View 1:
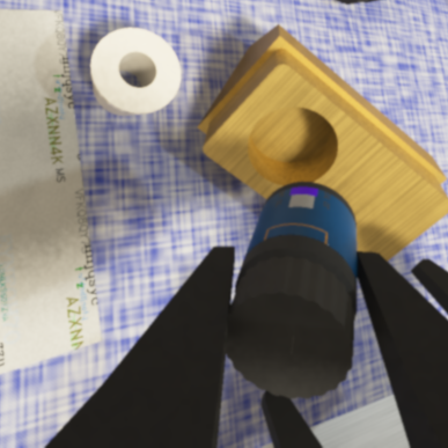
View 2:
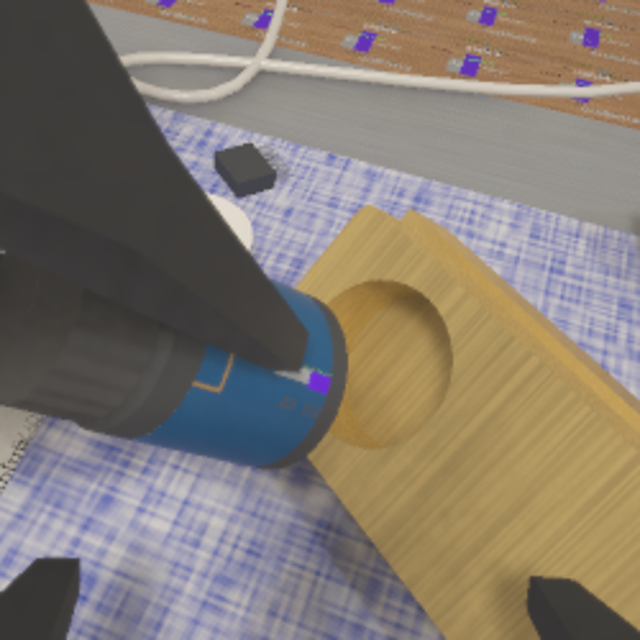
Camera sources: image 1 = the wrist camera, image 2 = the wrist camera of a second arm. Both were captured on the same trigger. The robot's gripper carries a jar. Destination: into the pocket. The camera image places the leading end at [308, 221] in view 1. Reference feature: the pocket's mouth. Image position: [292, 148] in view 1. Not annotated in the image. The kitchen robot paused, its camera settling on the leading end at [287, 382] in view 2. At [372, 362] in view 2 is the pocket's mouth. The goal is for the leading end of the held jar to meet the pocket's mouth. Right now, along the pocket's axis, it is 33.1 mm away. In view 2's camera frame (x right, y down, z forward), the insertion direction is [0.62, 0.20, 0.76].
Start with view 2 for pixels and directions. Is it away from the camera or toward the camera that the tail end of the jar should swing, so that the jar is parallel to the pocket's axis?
toward
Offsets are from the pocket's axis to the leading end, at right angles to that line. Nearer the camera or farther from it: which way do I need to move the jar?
Farther from it.
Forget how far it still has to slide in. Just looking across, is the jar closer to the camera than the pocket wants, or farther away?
closer
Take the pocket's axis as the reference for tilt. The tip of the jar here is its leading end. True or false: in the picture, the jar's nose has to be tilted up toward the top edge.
True
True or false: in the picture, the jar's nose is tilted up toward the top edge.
False
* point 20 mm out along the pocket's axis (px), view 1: [296, 177]
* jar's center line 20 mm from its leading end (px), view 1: [301, 261]
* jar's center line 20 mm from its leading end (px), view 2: [196, 353]
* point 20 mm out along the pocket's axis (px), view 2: [318, 348]
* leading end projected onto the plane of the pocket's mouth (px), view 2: [384, 401]
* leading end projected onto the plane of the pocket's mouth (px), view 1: [300, 165]
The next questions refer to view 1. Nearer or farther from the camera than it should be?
farther
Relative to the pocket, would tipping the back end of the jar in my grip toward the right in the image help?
Yes
